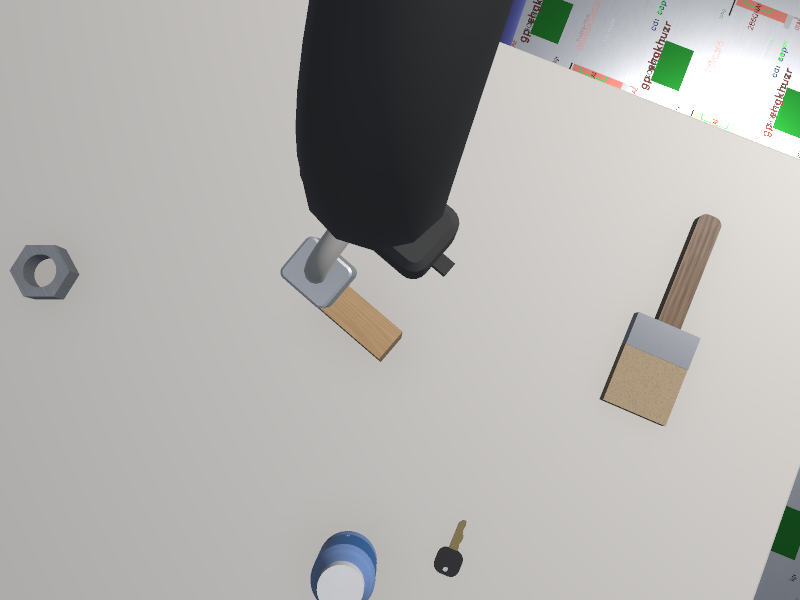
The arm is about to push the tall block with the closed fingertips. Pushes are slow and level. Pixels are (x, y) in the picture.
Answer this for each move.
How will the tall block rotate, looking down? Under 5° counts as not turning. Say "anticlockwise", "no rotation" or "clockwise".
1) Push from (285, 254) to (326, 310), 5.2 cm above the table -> anticlockwise
